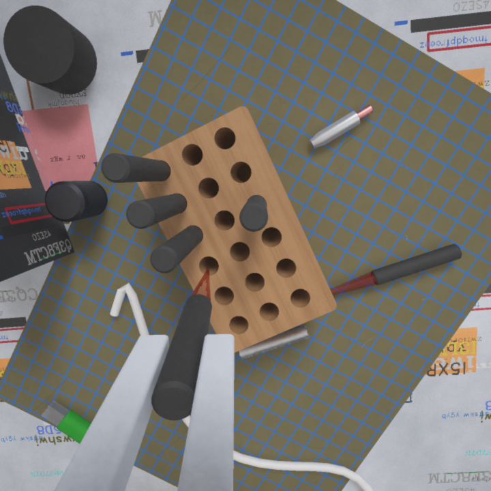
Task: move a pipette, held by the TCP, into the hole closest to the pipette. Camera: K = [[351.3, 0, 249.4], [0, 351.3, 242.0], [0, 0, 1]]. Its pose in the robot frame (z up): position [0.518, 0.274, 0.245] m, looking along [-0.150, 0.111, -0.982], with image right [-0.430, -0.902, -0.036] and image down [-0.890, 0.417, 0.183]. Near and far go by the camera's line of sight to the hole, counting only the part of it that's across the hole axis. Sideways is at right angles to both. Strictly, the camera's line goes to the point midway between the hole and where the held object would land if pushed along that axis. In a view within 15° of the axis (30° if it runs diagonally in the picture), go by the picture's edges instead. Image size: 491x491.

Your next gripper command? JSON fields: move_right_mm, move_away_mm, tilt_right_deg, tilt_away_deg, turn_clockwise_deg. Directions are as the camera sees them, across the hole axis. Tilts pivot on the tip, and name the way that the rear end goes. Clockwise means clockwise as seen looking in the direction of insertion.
{"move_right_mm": -0.9, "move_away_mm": 0.1, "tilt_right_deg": -5, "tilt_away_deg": 0, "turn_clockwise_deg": 0}
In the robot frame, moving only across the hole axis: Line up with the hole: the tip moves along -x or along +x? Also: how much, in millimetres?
+x, 0.7 mm
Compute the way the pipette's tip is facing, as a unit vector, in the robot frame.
[0.07, 0.05, -1.00]
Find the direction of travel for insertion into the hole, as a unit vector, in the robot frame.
[0.00, 0.00, -1.00]
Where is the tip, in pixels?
(207, 271)
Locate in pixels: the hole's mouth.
(208, 266)
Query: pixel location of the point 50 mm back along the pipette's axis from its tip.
(197, 309)
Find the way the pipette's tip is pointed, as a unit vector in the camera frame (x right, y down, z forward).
[-0.04, -0.22, 0.97]
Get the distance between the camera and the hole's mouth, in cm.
19.8 cm
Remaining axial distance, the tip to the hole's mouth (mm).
10.0 mm
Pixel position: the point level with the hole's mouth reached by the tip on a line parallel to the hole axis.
(210, 266)
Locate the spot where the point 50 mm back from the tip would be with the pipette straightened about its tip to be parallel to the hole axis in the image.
(187, 305)
